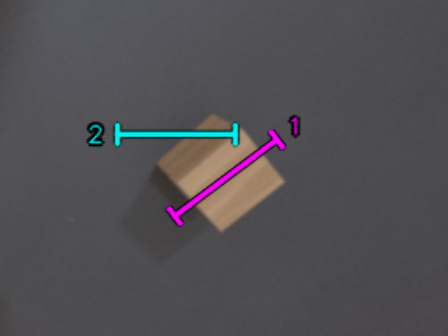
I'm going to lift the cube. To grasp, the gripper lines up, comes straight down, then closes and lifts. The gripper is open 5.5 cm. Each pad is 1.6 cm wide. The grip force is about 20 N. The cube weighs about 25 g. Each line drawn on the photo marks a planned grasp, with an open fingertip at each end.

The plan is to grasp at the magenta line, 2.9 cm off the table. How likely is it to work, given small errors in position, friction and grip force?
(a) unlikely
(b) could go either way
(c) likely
c
